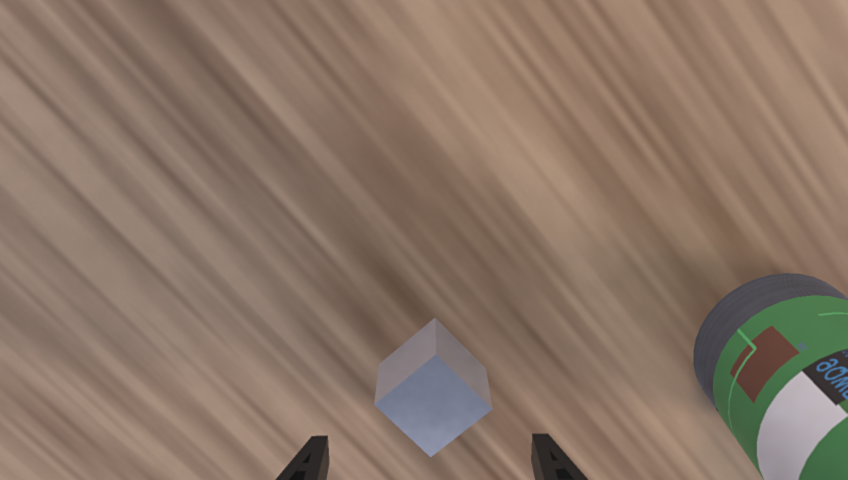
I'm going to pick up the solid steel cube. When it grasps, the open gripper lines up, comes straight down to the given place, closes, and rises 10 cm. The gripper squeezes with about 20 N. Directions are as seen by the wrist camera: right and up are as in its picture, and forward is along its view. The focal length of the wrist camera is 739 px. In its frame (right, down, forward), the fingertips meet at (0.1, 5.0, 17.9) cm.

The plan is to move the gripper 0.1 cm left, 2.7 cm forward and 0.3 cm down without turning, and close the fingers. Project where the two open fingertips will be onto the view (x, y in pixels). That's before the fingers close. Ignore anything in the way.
(337, 431) and (513, 429)

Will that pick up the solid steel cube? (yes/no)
no
